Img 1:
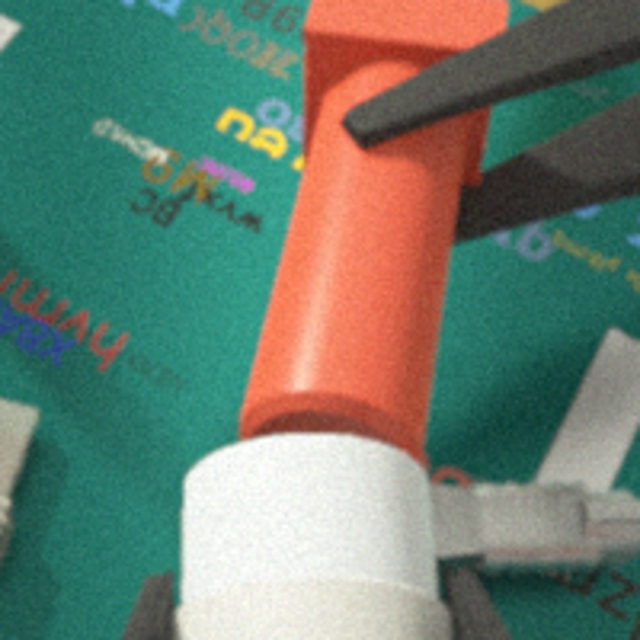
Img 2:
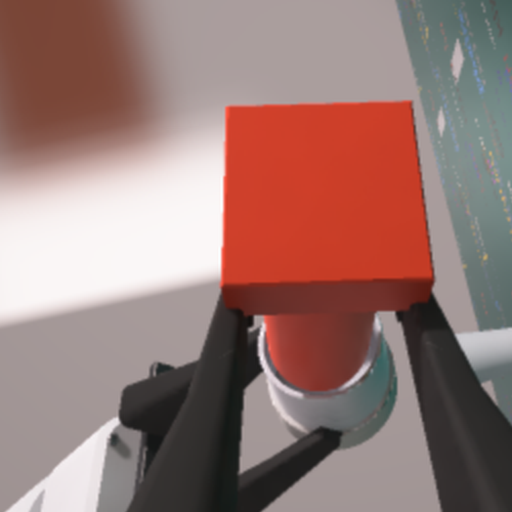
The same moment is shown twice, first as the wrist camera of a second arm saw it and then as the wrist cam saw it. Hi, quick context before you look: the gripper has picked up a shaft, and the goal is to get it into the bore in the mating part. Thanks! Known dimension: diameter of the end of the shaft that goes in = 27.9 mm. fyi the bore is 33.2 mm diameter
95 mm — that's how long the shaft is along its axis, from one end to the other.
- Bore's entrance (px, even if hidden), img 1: [306, 486]
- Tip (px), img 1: [326, 458]
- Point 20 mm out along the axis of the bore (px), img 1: [302, 368]
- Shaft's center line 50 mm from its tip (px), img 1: [373, 224]
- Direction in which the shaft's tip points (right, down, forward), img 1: [-0.20, 0.75, -0.63]
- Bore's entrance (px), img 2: [320, 337]
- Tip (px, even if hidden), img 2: [318, 340]
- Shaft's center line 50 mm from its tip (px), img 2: [320, 276]
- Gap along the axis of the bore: 4.6 mm
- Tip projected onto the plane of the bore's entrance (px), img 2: [320, 348]
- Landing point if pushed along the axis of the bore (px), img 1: [327, 486]
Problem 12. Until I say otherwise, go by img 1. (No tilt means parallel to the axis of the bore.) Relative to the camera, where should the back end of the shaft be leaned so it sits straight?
Toward the camera
